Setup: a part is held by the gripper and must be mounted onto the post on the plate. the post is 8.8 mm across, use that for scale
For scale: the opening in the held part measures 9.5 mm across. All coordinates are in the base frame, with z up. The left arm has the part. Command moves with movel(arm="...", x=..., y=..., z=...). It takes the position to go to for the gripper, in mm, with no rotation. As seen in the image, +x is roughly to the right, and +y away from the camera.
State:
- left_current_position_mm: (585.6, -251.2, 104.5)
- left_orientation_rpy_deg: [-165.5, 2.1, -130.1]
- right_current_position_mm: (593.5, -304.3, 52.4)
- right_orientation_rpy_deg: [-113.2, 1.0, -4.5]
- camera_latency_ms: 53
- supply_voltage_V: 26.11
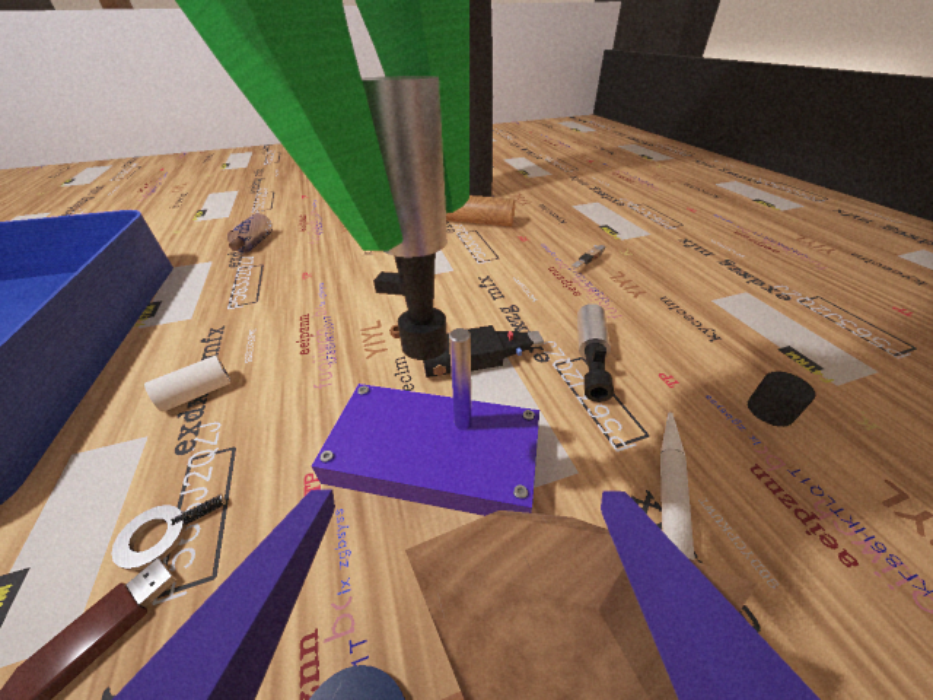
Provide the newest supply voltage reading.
26.11 V

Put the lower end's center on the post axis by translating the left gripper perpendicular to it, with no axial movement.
movel(arm="left", x=598.6, y=-232.5, z=104.5)
